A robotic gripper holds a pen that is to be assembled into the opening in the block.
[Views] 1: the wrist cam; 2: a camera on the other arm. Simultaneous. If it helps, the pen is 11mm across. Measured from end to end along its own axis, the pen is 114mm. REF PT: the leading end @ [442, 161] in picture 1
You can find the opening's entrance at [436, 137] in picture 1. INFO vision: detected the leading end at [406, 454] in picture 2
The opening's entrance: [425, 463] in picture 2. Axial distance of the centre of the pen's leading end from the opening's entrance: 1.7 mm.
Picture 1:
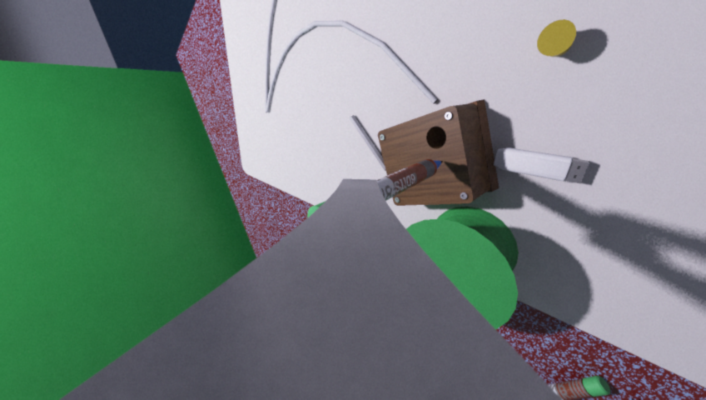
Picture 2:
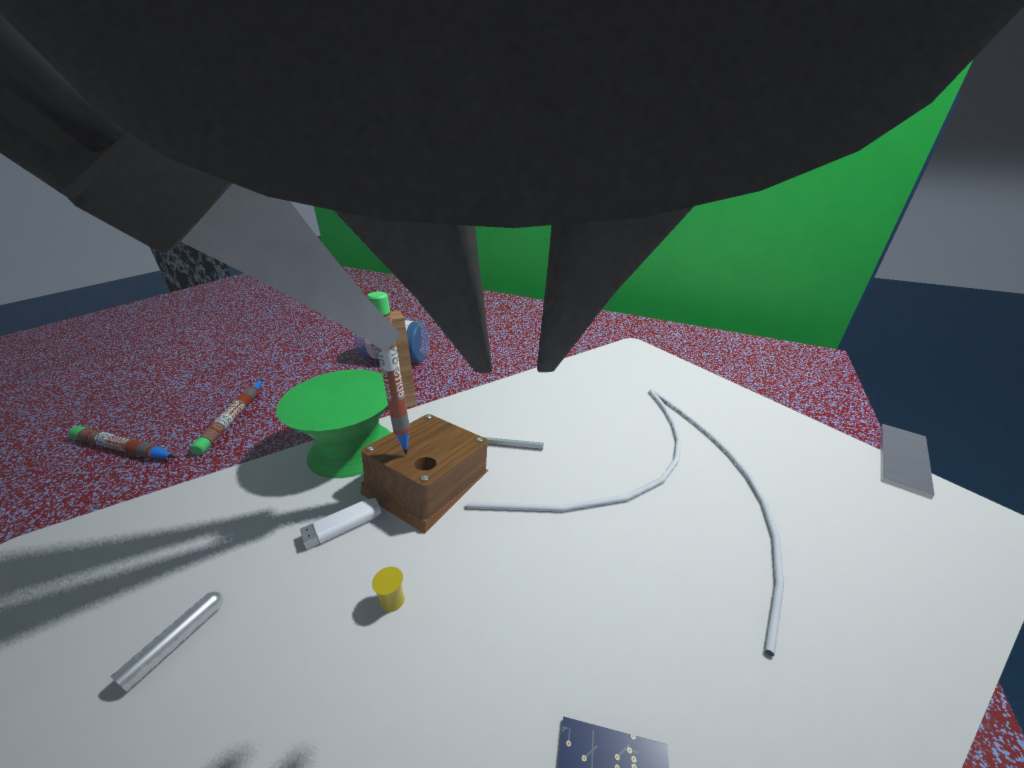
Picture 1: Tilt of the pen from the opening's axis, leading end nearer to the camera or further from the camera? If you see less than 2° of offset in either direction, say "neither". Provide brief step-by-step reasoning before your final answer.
Leading end at [442, 161]
50 mm back along its center line: [404, 179]
If it were straight, that would be at [395, 179]
The difference has a component of 8.8 px nearer to the camera
At about 1.42 px/mm, that's 8.8 / 1.42 = 6.2 mm
Its tail end leans asin(6.2 / 50) = 7° that way, so its leading end points further from the camera
So: further
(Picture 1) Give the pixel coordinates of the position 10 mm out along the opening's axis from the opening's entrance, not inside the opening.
[427, 139]
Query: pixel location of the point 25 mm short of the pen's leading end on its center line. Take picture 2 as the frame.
[400, 424]
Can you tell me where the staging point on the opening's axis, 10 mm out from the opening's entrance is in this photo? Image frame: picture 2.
[425, 451]
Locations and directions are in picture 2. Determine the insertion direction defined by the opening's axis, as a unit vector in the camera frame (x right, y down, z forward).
[-0.07, 0.90, 0.42]
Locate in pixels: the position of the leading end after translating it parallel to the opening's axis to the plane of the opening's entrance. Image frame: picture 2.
[406, 456]
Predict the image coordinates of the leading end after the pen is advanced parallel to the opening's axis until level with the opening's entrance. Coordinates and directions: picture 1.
[443, 161]
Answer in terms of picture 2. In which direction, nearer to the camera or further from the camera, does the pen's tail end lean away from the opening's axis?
nearer
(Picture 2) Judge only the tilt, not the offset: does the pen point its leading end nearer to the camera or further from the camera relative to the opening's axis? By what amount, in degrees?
4° further
